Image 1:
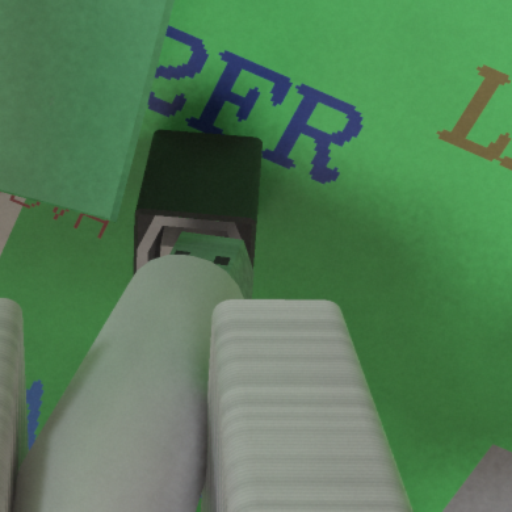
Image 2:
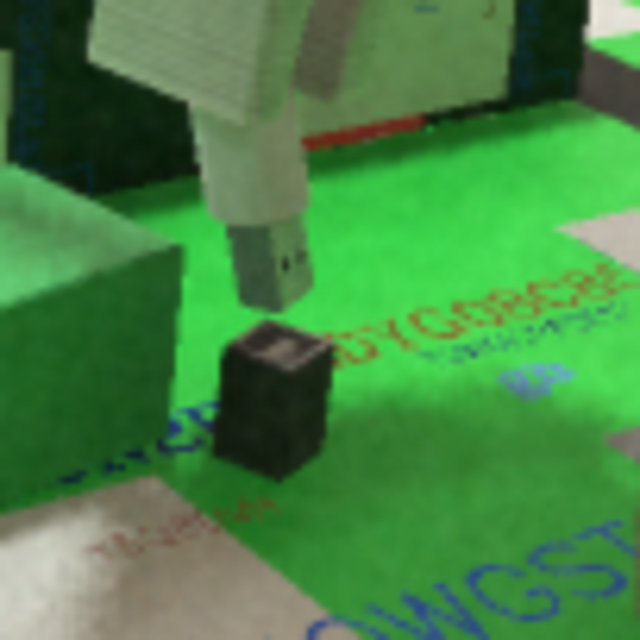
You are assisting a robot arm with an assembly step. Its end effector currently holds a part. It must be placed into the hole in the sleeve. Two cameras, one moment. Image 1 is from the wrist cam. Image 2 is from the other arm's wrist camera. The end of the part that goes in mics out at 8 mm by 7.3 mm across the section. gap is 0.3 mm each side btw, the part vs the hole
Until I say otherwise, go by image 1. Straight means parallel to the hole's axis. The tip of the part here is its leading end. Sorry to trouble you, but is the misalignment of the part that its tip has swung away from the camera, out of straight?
Yes

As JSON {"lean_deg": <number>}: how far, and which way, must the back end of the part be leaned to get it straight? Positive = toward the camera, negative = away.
{"lean_deg": -12}

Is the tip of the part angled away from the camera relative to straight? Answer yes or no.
yes

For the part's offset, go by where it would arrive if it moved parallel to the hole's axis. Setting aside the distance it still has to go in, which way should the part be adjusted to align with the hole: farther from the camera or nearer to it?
Farther

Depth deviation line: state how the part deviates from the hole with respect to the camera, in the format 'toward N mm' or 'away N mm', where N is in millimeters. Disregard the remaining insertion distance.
toward 3 mm

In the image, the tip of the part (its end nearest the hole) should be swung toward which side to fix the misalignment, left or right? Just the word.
left

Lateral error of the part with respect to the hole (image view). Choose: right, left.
Right

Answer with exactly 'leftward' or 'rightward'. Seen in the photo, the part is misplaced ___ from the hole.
rightward
